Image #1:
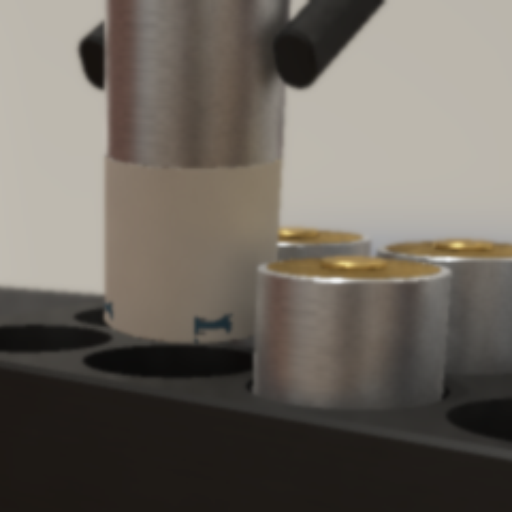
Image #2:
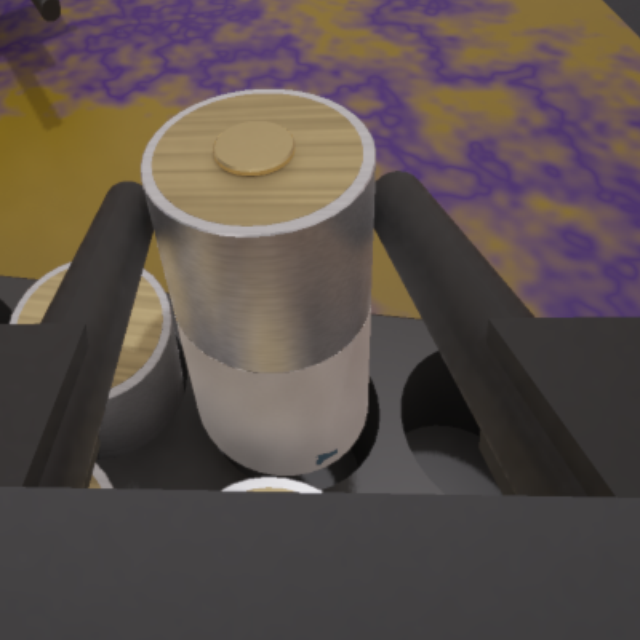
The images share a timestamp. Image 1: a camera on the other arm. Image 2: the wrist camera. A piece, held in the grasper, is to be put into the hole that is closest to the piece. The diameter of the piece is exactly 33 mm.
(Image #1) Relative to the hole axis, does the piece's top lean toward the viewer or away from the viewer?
Toward
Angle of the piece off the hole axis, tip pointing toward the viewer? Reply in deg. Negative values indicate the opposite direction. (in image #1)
-7
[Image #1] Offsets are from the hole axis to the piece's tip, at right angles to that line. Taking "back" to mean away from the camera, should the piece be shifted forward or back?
forward
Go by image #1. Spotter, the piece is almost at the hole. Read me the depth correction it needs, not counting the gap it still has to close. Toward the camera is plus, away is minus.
+1 mm
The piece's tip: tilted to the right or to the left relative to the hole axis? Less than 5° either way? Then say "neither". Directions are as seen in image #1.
neither
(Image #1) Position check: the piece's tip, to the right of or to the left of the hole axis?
Right
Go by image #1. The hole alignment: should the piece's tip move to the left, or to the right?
Left
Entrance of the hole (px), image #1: (172, 360)
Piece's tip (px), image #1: (189, 320)
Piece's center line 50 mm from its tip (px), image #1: (196, 50)
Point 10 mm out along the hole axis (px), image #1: (173, 309)
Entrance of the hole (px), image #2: (289, 399)
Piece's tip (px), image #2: (280, 391)
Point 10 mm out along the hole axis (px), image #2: (290, 376)
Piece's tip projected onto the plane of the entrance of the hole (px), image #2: (279, 410)
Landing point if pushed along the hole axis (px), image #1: (188, 359)
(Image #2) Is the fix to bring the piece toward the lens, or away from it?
Away from the lens, 2 mm.
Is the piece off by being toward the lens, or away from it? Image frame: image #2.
Toward the lens, 2 mm.
